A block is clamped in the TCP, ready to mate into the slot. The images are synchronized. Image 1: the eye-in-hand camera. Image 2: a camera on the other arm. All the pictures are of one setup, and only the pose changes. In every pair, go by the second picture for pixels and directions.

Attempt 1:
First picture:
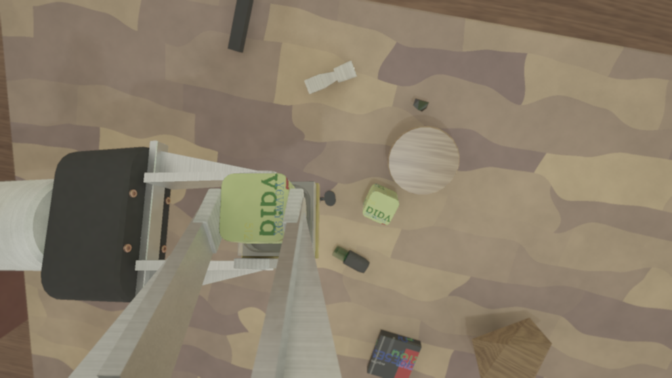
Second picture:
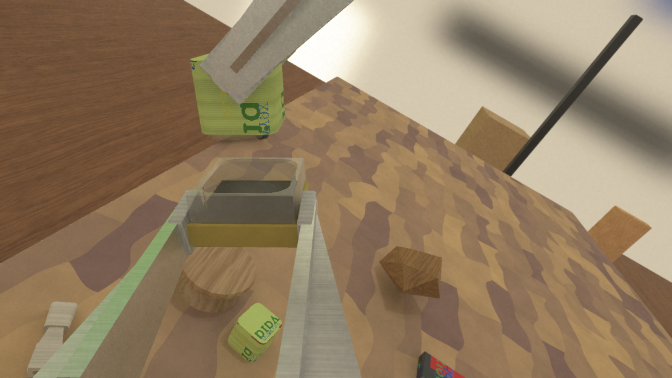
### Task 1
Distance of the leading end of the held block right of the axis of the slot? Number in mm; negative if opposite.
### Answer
0.0

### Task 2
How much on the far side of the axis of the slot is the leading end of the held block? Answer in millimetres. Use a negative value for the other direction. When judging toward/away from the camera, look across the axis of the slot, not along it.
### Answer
0.0

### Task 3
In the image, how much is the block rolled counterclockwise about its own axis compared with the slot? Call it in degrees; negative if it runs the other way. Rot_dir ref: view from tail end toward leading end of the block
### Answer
0

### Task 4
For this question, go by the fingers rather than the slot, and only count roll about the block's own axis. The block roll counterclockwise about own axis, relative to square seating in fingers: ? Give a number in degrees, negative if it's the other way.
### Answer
0

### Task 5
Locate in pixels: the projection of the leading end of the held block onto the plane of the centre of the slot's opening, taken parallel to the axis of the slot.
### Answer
(251, 174)

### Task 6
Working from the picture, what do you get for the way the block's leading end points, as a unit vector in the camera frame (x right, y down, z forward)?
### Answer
[0.00, 0.90, 0.43]

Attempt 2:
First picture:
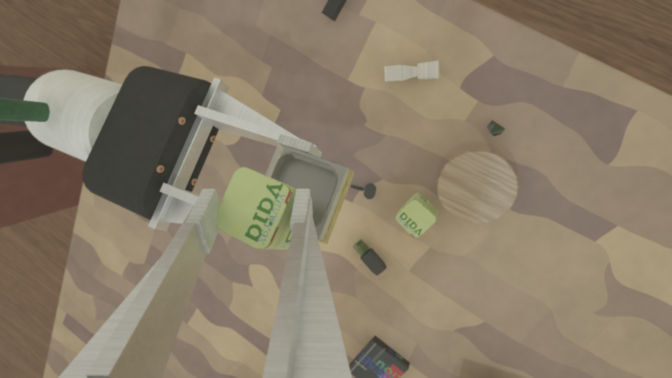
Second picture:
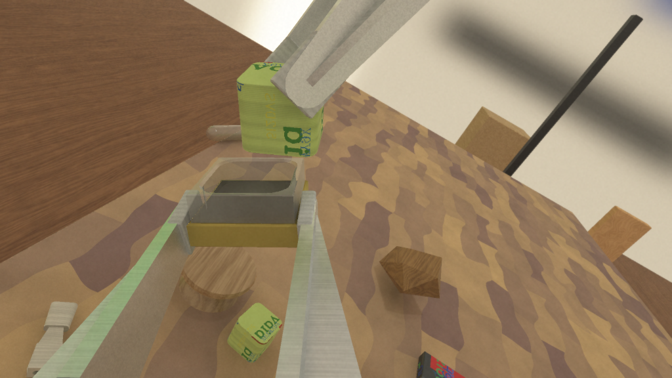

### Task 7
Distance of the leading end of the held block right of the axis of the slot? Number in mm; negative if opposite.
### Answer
15.5

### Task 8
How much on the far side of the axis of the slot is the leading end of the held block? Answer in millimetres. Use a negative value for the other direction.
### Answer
-4.3

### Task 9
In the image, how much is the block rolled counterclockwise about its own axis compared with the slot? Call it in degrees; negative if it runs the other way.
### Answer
-3

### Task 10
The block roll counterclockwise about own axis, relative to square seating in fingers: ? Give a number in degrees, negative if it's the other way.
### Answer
-24

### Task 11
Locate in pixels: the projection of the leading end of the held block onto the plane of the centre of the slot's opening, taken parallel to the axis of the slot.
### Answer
(287, 175)

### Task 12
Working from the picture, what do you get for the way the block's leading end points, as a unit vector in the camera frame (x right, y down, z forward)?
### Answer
[-0.06, 0.83, 0.55]
